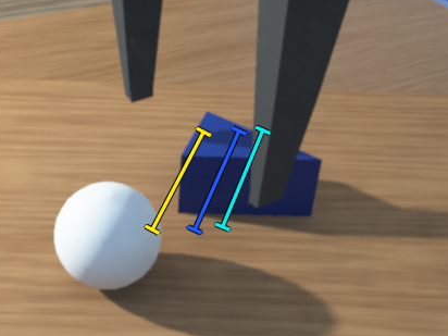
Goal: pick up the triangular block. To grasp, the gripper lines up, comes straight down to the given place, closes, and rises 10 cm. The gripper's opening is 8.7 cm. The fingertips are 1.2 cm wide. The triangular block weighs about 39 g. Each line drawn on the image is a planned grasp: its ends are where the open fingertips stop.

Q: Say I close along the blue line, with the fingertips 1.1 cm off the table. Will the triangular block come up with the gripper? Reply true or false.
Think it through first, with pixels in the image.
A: Open fingertips: (194, 229) and (239, 130)
Way in: clear.
The fingers overlap it by 2.3 cm from their tips.
Width at the pads: 3.6 cm
Once gripped, the pads press on it about 20° from head-on.
Weight: about 39 g
Center of mass: (232, 170), 0.7 cm horizontally from the middle of where it's gripped
The pads can hold that.
Answer: true
